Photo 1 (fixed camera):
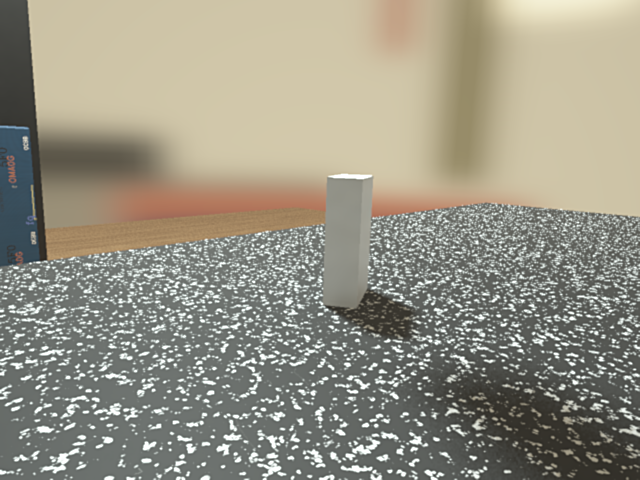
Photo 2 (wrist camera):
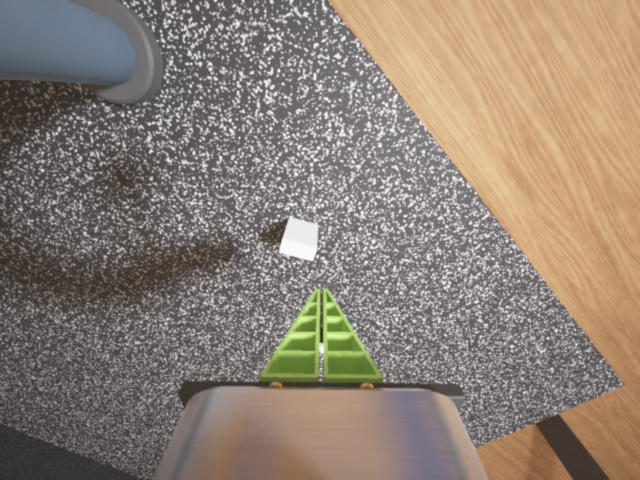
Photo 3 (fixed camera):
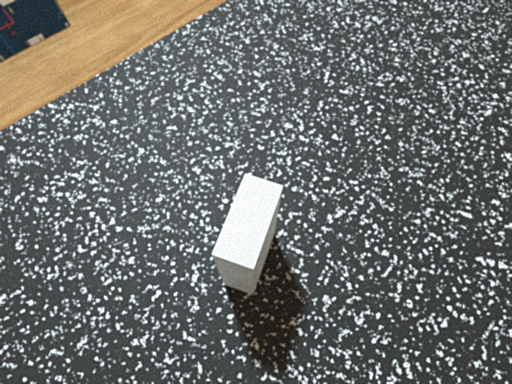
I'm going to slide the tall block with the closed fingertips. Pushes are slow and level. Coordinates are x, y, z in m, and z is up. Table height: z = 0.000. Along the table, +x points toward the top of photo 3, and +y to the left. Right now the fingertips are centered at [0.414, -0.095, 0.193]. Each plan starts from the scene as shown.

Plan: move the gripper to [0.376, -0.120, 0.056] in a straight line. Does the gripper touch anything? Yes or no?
Yes

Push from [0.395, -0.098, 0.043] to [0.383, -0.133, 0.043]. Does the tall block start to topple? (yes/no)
yes
